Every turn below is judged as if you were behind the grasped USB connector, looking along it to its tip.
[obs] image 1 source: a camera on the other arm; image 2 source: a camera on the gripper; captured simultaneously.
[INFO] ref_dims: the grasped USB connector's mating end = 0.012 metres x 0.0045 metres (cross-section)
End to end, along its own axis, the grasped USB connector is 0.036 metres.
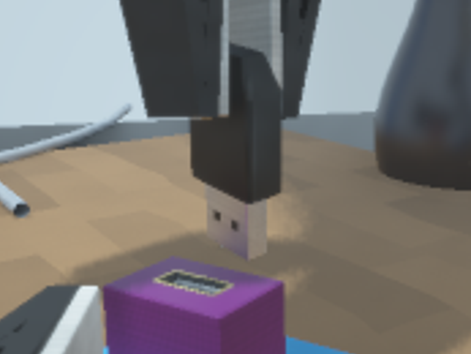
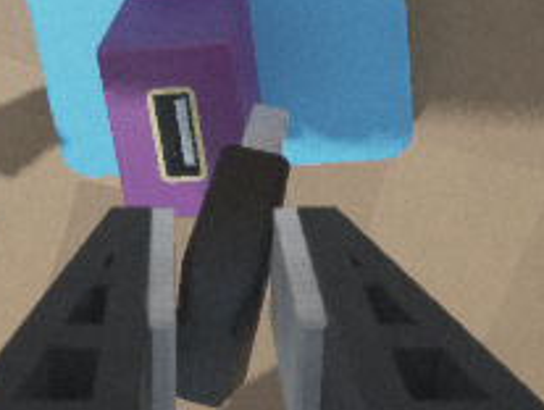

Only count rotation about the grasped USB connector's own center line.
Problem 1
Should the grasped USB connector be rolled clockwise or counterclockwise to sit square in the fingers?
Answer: Counterclockwise
